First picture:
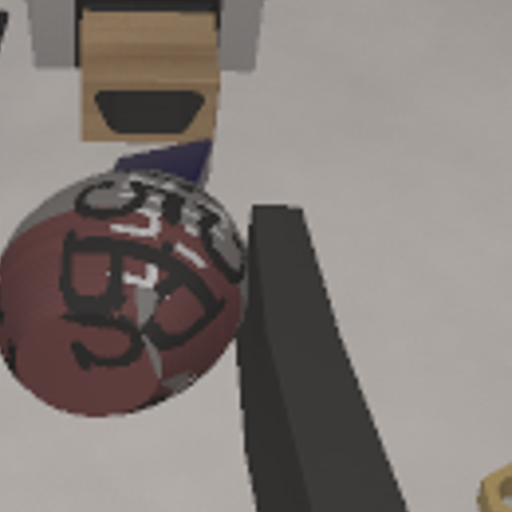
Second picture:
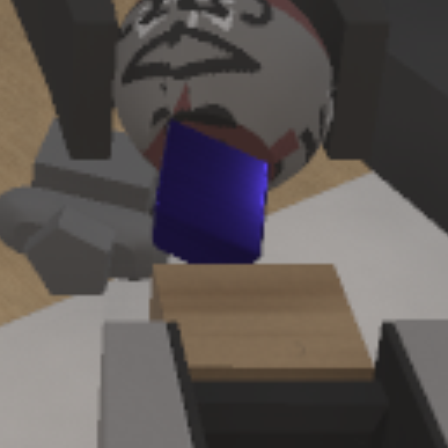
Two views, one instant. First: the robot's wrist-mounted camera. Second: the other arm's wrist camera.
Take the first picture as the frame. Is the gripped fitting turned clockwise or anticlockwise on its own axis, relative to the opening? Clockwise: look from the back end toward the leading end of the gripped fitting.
Anticlockwise

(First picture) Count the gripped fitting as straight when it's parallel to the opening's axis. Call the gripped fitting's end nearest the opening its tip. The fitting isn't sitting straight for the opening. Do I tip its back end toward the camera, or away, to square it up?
Away

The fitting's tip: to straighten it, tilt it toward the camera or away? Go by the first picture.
Toward, by 12°.

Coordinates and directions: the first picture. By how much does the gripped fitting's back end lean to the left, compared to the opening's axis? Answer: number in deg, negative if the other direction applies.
13

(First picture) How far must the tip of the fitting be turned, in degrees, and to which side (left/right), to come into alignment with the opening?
13 degrees, left

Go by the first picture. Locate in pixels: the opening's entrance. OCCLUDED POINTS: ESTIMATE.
(148, 112)

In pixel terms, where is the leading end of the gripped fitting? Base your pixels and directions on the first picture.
(170, 166)

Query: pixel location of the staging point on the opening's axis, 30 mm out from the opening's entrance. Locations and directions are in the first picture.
(155, 256)

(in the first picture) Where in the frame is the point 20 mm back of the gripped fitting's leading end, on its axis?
(139, 240)

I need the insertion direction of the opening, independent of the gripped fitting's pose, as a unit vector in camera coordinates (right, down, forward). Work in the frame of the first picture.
[-0.01, -0.71, 0.71]

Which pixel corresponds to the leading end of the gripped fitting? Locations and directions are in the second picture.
(197, 248)

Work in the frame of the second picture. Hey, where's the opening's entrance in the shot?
(237, 304)

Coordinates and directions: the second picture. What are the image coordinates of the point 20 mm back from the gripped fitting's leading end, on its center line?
(213, 136)

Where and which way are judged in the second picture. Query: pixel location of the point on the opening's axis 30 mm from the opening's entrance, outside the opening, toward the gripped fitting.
(195, 156)

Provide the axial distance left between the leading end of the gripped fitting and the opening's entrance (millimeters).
11.1

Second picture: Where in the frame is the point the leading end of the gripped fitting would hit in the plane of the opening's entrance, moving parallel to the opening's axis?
(213, 308)

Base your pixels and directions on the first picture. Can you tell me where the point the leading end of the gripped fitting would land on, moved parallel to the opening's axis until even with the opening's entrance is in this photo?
(167, 116)
